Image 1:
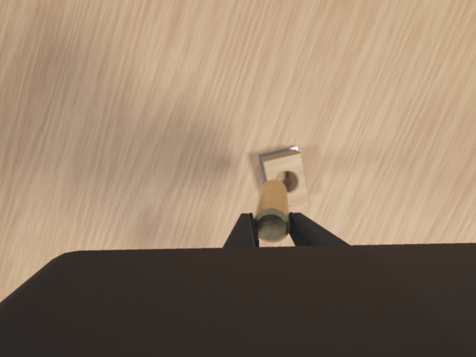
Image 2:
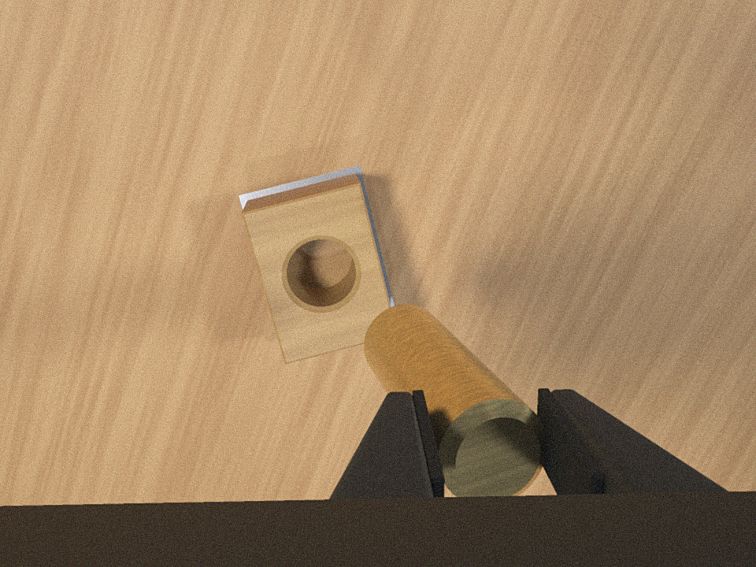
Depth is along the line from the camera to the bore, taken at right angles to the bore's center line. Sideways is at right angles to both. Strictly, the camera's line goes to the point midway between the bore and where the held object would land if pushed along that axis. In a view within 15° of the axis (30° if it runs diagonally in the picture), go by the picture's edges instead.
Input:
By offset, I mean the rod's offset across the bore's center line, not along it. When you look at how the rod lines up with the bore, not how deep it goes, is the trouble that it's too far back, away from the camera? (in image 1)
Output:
No
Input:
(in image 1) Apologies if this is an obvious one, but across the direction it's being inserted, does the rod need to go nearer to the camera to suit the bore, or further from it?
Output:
further
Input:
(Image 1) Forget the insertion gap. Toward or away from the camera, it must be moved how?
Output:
Away from the camera
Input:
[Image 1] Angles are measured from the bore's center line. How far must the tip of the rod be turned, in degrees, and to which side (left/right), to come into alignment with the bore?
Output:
7 degrees, left
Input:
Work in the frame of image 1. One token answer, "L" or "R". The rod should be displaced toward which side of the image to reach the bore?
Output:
R
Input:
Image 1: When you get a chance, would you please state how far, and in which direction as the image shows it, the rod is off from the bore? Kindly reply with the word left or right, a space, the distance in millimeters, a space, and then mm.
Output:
left 11 mm
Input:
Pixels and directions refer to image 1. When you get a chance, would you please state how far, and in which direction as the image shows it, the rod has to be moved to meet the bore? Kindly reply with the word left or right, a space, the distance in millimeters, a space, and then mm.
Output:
right 11 mm
